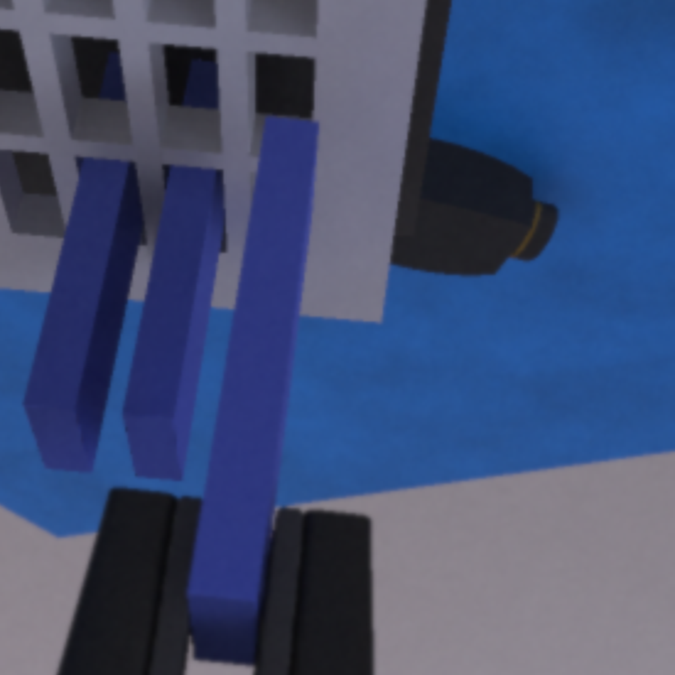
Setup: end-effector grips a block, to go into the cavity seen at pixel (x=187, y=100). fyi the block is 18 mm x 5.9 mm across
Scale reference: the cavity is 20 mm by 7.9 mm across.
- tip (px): (290, 168)
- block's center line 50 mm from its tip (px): (228, 594)
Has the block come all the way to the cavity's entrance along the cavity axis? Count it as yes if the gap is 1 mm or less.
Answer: no
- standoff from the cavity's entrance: 9.1 mm
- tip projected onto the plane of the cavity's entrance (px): (298, 107)
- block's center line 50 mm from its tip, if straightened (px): (234, 601)
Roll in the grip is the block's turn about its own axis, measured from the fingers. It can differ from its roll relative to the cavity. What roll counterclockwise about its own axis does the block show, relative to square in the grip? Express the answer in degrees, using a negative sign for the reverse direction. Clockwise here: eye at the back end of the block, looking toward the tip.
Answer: 3
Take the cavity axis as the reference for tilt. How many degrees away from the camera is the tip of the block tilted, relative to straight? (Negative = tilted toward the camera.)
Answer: 2°
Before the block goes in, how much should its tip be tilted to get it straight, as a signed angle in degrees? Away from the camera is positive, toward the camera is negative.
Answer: -2°
